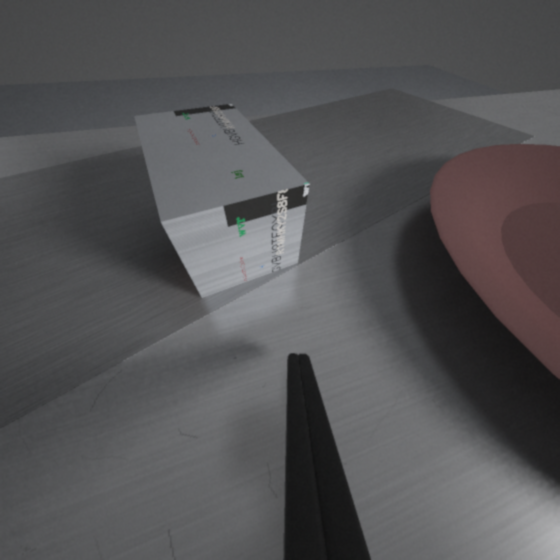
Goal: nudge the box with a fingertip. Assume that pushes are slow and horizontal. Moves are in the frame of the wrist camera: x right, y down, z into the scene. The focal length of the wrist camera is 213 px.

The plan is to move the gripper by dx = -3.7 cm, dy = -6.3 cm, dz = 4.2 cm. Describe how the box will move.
It slides along with almost no turn.

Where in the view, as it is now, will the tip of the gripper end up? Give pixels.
[232, 233]

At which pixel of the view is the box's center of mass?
[218, 191]

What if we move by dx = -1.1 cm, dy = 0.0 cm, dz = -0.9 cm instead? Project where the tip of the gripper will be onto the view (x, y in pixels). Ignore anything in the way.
[272, 366]

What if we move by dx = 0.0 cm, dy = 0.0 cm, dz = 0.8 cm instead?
[296, 351]
